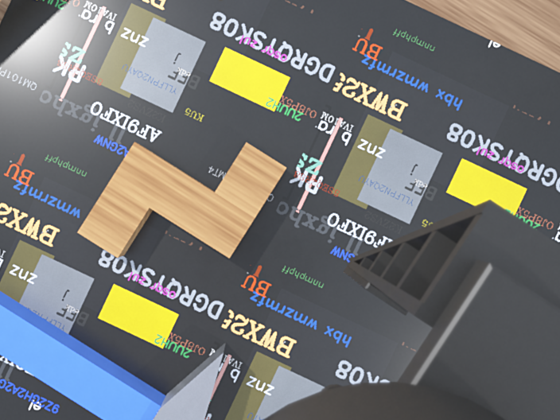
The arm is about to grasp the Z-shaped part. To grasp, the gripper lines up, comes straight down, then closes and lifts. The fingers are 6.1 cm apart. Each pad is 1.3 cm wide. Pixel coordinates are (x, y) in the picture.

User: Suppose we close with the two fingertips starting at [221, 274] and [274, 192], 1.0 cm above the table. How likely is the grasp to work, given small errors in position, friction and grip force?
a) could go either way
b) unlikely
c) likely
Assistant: b
